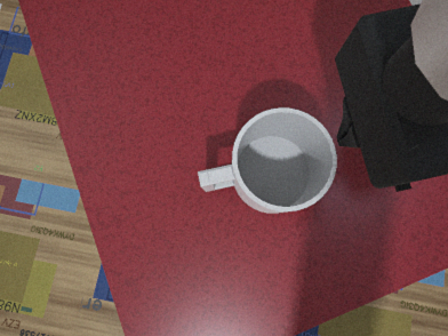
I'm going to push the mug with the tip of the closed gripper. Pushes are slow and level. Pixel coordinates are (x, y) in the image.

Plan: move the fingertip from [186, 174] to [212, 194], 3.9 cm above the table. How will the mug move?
It slides, and turns counterclockwise by about 20° (seen from above).
